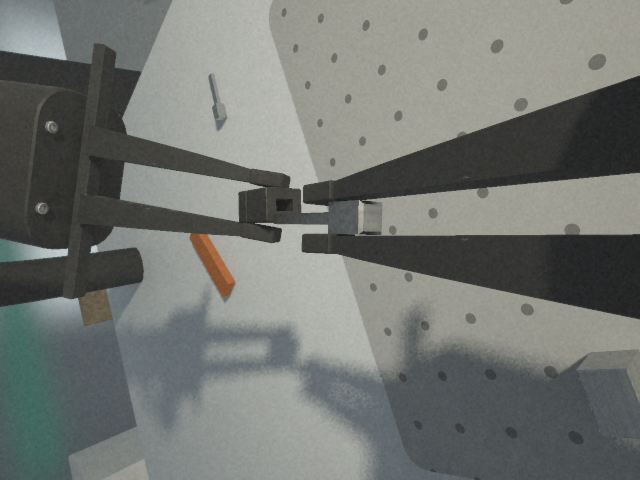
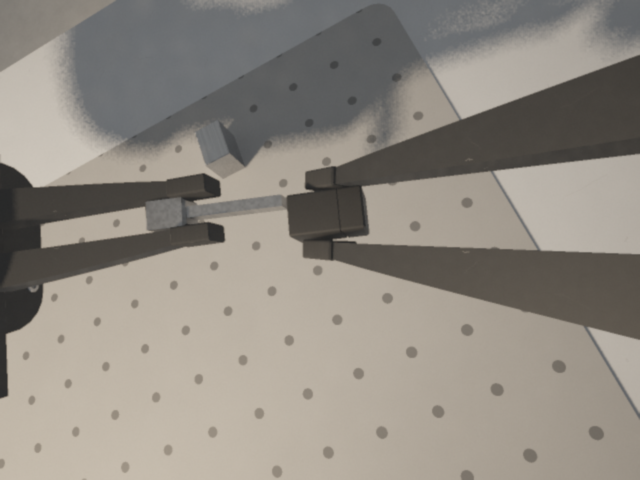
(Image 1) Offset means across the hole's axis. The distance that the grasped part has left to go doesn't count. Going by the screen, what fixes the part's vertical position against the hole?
Bring it higher

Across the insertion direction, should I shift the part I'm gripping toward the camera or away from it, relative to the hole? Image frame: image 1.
I should shift it away from the camera.

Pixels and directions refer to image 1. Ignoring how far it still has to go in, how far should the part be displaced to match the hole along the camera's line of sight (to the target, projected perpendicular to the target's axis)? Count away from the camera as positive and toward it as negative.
+4 mm

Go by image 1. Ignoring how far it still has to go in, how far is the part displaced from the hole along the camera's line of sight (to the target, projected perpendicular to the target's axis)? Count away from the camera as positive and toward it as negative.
-4 mm
